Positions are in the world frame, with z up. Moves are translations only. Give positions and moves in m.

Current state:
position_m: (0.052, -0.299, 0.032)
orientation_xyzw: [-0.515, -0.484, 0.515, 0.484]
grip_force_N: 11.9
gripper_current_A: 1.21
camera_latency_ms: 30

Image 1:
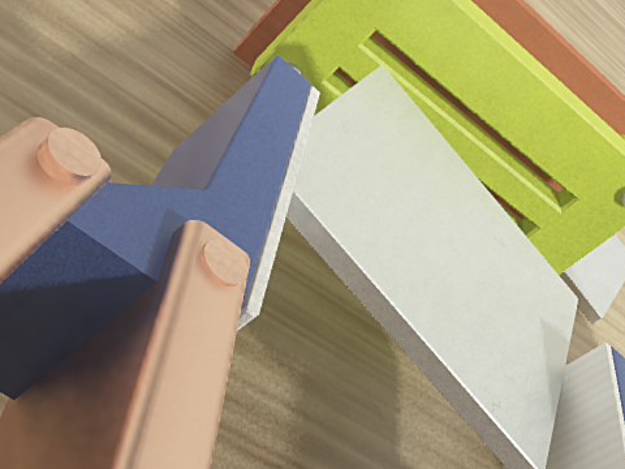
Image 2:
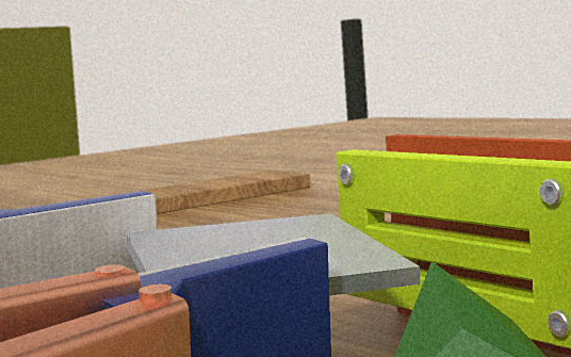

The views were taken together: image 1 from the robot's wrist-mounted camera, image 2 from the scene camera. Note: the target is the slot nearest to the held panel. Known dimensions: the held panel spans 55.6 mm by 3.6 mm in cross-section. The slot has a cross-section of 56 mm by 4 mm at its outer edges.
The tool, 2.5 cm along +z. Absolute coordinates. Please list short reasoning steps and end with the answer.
Now at (0.052, -0.299, 0.032)
Move by (0.000, 0.000, 0.025)
x: 0.052 + 0.000 = 0.052
y: -0.299 + 0.000 = -0.299
z: 0.032 + 0.025 = 0.057
Final answer: (0.052, -0.299, 0.057)
